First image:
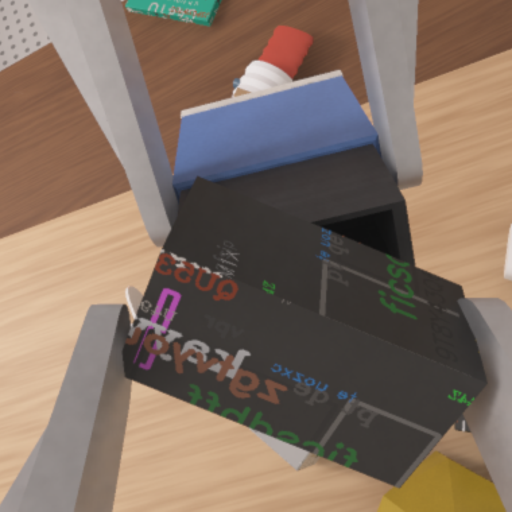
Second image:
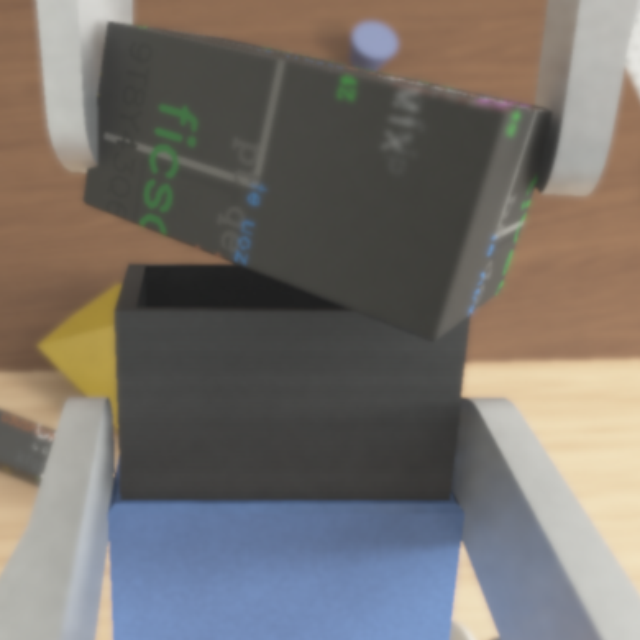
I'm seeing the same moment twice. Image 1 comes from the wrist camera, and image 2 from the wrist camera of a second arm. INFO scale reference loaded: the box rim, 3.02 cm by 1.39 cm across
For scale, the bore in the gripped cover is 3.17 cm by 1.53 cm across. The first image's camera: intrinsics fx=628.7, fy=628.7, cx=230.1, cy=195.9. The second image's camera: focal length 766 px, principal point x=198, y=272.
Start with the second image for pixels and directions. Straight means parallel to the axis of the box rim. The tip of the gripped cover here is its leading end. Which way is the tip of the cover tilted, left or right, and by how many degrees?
Left, 11 degrees
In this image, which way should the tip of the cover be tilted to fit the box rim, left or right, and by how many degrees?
Right, 11 degrees
